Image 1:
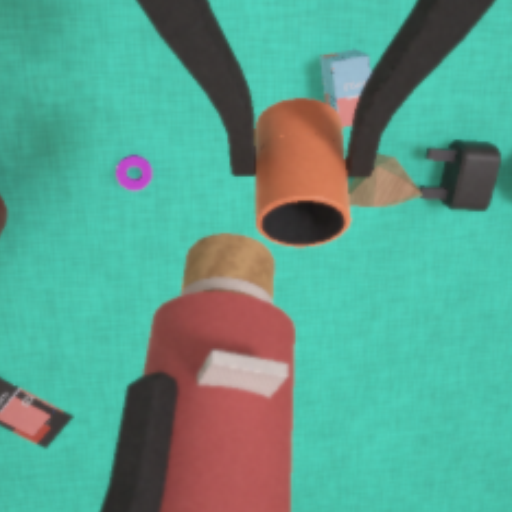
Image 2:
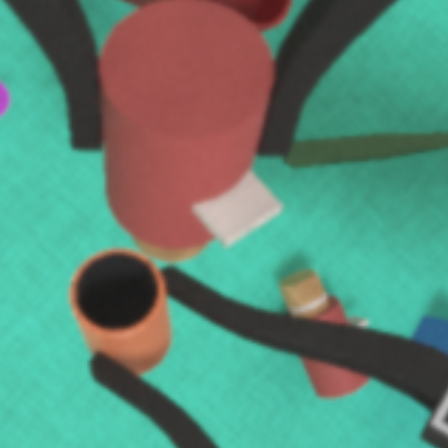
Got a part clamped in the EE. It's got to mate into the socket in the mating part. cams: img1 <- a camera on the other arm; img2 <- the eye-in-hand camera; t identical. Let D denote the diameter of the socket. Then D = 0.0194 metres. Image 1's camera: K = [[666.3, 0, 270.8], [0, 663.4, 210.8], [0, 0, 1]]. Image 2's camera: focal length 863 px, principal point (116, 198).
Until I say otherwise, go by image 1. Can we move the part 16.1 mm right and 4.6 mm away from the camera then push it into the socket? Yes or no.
No. Tilt the part's back end 3 degrees right and 5 degrees away from the camera, pivoting on its tip. Then make that move, and push it straight in.
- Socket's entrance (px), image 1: (303, 224)
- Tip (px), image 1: (230, 258)
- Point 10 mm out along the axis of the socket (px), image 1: (304, 262)
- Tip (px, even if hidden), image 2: (170, 225)
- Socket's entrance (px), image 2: (116, 290)
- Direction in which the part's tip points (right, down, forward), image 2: [0.01, 0.48, 0.87]
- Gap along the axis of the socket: 11.3 mm
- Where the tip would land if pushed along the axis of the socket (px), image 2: (173, 247)
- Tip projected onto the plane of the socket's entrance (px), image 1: (231, 213)
